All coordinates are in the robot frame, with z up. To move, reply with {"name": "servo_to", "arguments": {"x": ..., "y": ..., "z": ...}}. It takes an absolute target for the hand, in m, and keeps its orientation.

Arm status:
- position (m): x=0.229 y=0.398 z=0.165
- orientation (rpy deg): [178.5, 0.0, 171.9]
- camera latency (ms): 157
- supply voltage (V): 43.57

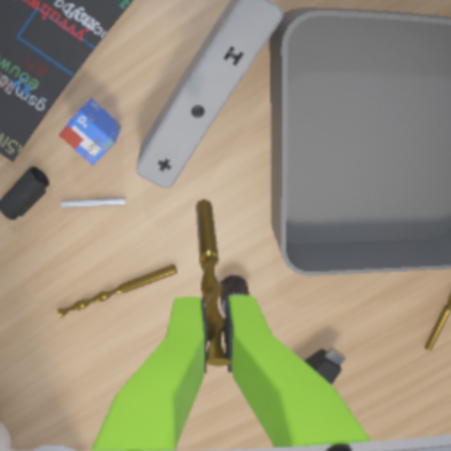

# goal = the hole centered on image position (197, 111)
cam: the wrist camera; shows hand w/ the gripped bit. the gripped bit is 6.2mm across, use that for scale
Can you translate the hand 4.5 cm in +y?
{"name": "servo_to", "arguments": {"x": 0.229, "y": 0.443, "z": 0.165}}
